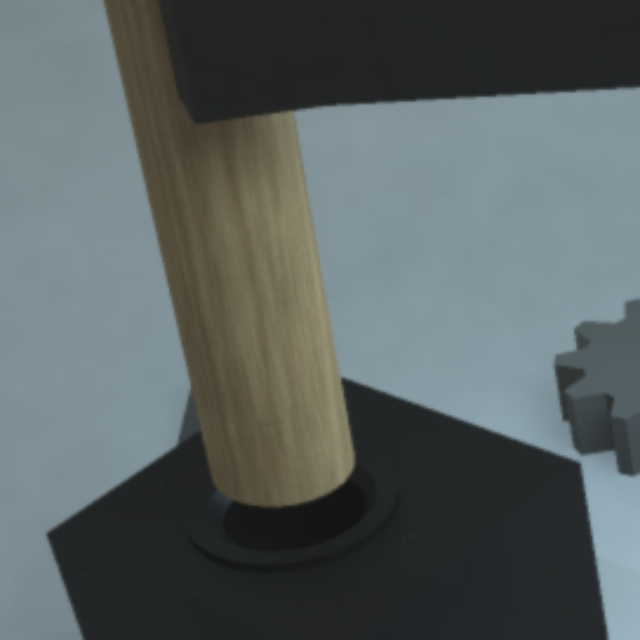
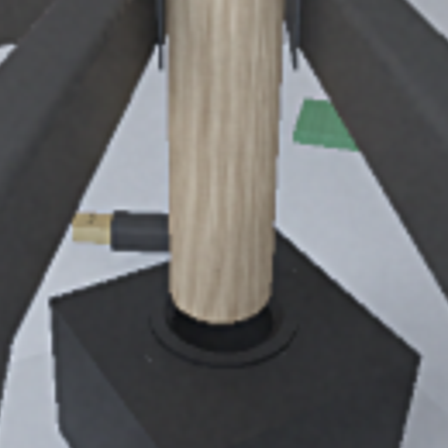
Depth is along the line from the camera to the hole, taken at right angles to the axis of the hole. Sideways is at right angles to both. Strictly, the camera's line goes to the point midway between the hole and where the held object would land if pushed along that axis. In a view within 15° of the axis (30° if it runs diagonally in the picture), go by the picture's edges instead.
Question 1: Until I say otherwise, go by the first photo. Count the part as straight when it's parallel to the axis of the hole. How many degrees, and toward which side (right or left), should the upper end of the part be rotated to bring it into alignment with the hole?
3° to the left

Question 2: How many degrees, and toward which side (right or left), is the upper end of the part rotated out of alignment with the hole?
3° to the right

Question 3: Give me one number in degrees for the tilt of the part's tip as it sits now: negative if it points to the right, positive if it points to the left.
+3°
